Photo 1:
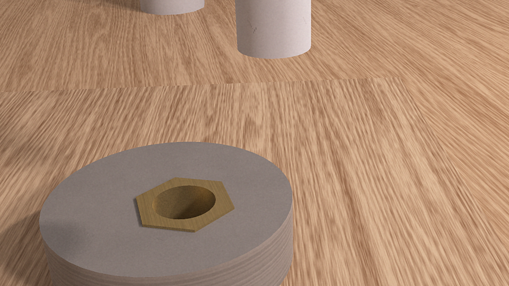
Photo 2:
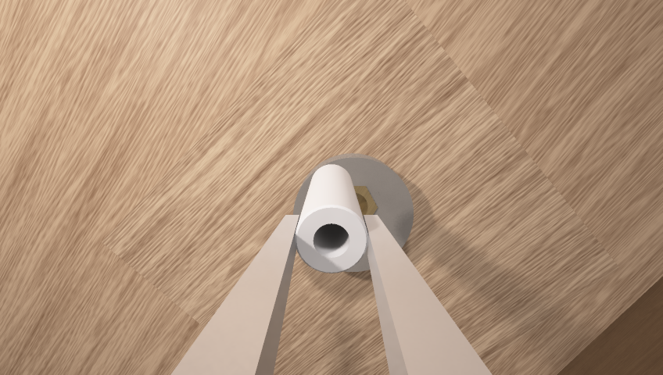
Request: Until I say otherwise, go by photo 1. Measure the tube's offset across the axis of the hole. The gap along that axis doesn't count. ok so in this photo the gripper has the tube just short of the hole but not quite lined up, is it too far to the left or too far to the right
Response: too far to the right

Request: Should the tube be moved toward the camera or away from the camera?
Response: away from the camera

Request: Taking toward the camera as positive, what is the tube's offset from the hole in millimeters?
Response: 14.5 mm

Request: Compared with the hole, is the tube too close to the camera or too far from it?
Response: Too close
